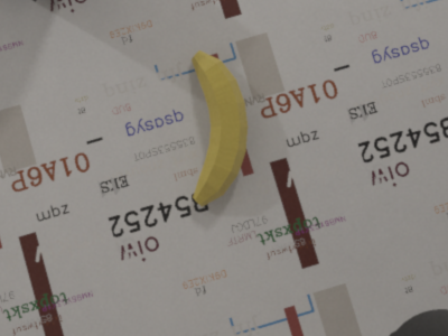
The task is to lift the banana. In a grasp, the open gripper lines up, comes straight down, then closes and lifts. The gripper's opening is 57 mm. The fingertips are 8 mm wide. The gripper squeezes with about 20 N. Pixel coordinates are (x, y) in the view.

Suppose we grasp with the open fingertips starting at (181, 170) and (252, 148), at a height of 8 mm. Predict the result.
It's held firmly, and lifts cleanly.
